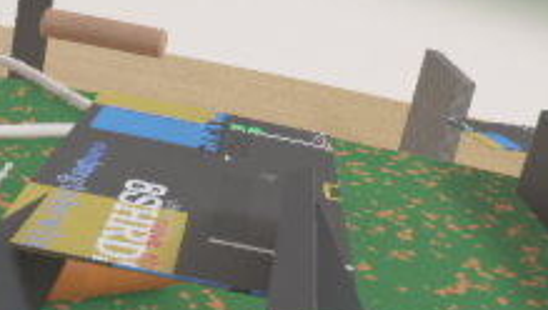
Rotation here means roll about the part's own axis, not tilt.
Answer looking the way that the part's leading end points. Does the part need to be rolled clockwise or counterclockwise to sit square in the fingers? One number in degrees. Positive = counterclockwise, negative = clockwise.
17
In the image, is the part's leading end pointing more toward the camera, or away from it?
away
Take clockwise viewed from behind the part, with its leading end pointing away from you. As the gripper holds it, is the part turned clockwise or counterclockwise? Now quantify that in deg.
clockwise, 17 deg
